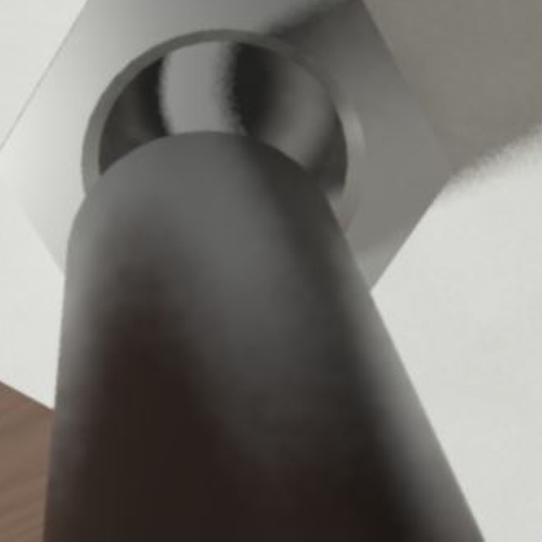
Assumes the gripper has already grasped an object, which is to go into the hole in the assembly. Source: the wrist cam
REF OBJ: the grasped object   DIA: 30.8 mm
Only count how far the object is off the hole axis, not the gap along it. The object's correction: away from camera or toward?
Toward the camera.
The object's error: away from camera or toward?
Away from the camera.
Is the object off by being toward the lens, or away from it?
Away from the lens, 5 mm.
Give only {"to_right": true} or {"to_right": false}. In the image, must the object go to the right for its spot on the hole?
{"to_right": true}
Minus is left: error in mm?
-3 mm
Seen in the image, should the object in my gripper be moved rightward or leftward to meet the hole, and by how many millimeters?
Rightward, 3 mm
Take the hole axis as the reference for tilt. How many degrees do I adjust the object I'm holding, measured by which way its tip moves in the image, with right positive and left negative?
4°
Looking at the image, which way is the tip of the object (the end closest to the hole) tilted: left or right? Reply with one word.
left
